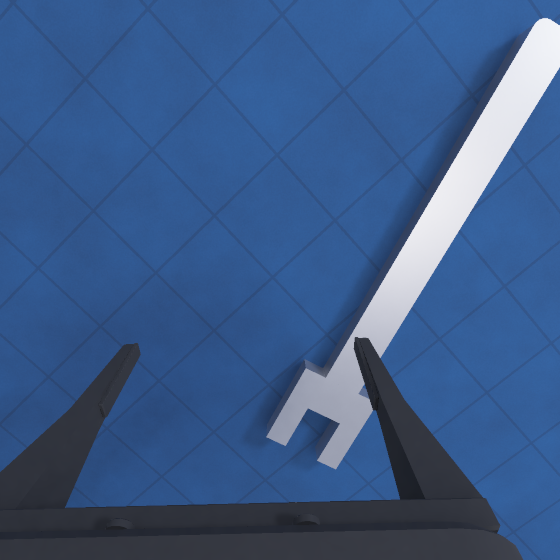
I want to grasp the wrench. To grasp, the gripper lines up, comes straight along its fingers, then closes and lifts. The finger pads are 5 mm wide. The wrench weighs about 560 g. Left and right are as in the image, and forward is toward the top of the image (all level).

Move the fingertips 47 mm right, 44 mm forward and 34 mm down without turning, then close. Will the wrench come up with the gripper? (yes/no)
no

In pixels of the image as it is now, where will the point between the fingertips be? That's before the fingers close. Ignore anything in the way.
[358, 223]
